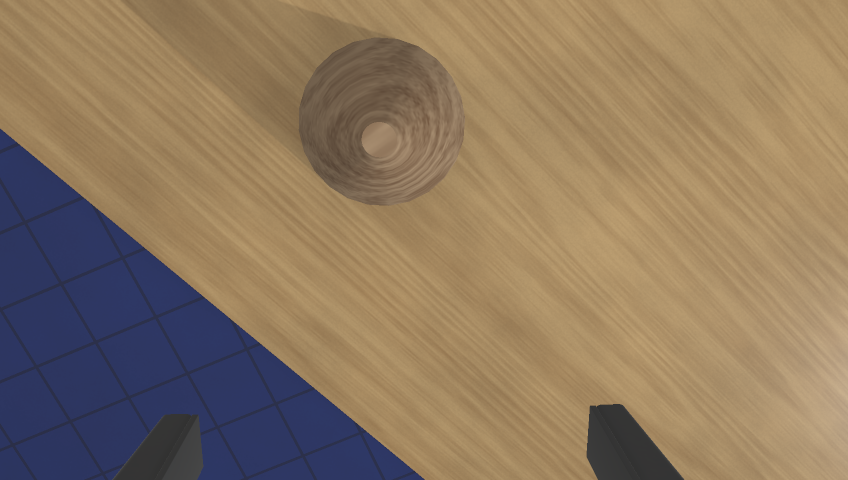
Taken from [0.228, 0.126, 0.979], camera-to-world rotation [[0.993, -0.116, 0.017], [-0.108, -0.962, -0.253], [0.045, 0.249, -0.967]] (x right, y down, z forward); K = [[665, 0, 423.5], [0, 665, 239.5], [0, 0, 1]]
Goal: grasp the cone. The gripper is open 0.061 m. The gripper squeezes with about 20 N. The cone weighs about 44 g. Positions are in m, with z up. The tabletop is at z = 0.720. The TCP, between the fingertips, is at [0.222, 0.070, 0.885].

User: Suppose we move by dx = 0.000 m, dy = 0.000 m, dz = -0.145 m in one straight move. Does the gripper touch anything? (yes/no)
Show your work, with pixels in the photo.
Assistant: Path of the gripper's tip: [397, 435] to [394, 225]
Height above the table: 0.165 m to 0.020 m
Nothing is in the way.
Answer: no

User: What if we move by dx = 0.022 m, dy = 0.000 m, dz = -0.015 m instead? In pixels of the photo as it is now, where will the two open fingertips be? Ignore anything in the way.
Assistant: [349, 379] and [684, 372]

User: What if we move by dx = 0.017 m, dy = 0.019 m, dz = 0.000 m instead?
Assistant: [292, 314] and [693, 308]
